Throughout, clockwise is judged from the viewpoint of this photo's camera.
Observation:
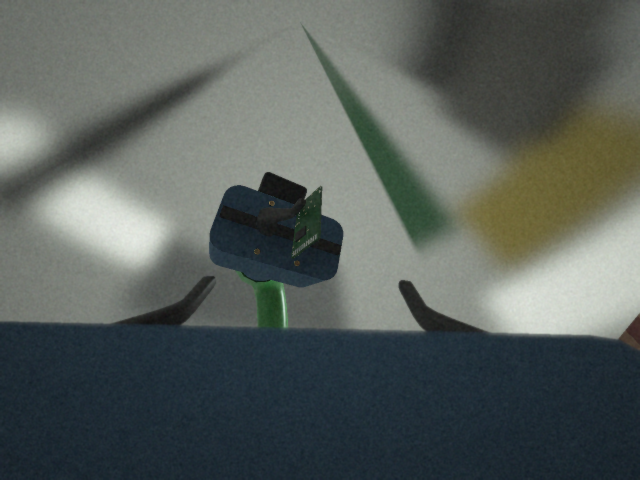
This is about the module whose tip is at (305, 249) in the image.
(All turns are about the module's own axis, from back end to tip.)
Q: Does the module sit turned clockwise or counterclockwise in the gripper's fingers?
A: clockwise

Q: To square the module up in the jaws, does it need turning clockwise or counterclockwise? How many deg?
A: counterclockwise, 16°
